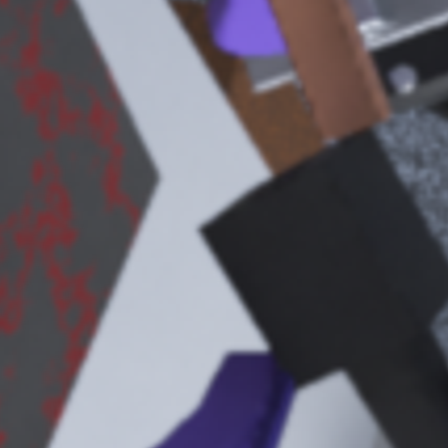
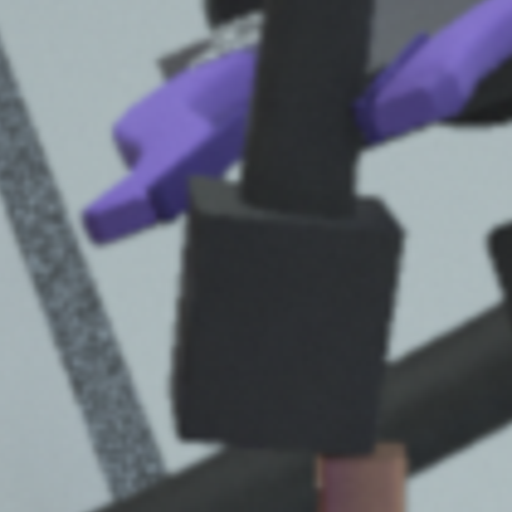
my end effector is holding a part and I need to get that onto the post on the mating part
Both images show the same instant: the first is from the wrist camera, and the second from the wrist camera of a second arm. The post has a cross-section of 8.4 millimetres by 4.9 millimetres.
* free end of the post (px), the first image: (357, 128)
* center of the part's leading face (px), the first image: (284, 175)
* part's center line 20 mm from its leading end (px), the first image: (372, 324)
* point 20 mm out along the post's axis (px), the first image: (420, 288)
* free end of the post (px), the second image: (361, 451)
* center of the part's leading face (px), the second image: (268, 422)
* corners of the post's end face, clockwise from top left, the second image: (320, 442), (406, 442), (404, 459), (315, 459)
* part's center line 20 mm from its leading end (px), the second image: (293, 220)
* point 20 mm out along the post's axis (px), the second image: (356, 244)
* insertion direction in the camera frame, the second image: [0.00, 0.94, 0.35]
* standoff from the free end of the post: 0.2 cm
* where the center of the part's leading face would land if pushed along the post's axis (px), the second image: (269, 440)
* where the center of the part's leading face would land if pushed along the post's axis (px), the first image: (278, 160)
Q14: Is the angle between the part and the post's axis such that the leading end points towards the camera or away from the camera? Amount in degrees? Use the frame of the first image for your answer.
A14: 1.8° away
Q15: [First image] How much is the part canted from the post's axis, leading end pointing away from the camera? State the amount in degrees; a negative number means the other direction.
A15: 1.8
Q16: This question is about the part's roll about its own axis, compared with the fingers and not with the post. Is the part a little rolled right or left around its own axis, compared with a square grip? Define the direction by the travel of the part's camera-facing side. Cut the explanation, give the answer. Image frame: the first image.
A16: left
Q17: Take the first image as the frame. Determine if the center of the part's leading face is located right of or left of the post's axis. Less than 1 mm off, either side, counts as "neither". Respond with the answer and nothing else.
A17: left
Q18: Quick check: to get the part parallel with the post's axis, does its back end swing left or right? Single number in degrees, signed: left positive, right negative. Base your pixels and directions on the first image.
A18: 8.8
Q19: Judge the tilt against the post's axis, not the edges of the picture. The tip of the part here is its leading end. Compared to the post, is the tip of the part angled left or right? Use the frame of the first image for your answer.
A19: Left.
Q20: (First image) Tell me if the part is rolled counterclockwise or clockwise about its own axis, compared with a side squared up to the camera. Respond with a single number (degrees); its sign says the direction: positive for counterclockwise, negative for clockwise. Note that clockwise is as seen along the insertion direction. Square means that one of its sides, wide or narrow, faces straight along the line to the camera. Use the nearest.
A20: 30.2
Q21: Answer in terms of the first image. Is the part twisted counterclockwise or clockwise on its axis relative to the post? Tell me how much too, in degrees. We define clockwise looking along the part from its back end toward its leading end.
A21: 12.5° counterclockwise
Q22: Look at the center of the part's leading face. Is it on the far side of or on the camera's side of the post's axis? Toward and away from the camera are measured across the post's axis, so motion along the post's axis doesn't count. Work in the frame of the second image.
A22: far side
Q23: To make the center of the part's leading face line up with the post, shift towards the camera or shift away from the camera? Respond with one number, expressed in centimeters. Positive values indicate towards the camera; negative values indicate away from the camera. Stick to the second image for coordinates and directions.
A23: 0.4
